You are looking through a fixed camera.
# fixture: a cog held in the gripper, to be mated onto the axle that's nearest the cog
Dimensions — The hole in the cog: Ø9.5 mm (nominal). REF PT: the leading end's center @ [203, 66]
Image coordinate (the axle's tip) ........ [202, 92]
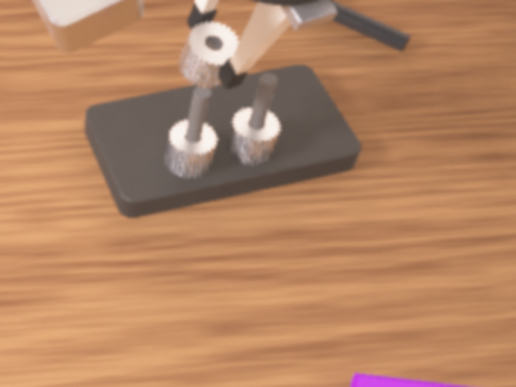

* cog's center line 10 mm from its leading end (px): [208, 54]
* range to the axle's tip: 51.3 cm
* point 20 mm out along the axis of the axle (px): [208, 62]
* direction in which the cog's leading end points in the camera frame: [-0.11, 0.39, 0.91]
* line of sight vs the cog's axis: 39°
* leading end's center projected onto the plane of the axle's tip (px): [198, 87]
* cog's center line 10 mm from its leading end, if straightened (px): [206, 51]
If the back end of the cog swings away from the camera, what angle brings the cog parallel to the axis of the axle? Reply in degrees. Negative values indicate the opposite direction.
10
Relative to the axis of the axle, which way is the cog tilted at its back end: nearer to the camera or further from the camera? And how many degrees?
nearer, 10°
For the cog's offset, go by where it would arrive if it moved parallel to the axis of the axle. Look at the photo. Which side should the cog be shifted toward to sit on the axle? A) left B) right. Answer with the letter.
B
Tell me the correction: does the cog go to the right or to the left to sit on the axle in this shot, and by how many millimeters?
To the right, 2.2 millimeters
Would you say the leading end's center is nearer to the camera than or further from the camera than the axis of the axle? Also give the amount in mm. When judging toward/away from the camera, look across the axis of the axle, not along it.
further, 2.7 mm
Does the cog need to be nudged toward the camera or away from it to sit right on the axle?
Toward it
